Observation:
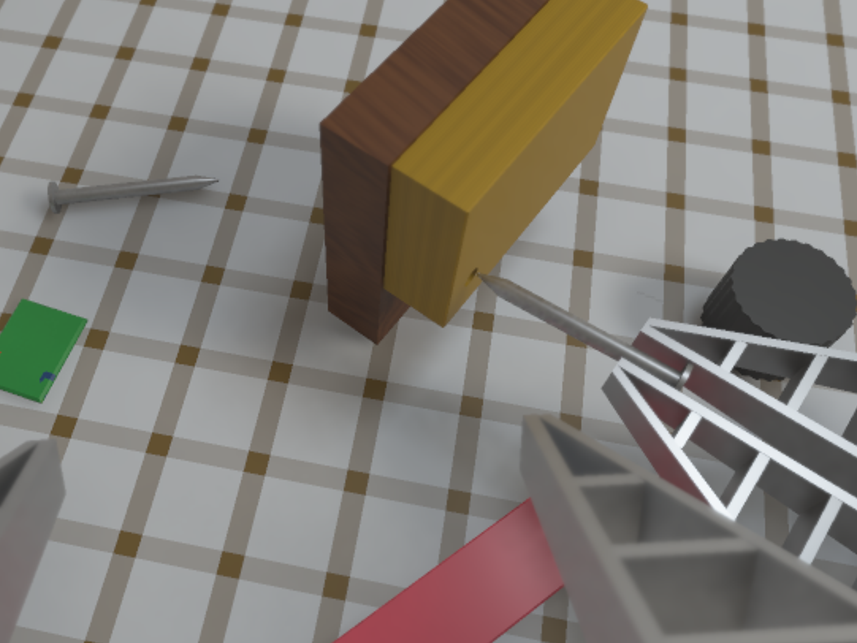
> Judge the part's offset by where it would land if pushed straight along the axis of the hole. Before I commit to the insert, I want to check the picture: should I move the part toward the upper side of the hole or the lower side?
Move it toward the lower side in the picture.

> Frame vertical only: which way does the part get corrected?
Toward the bottom

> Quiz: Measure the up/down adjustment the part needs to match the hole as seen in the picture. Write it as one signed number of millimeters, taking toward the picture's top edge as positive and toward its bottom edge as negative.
-1 mm

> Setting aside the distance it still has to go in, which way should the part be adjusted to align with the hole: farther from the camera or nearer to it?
Farther

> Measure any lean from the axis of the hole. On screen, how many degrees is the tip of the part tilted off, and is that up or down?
4°, down

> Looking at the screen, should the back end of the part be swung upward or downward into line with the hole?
downward

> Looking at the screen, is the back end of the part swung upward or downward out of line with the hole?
upward
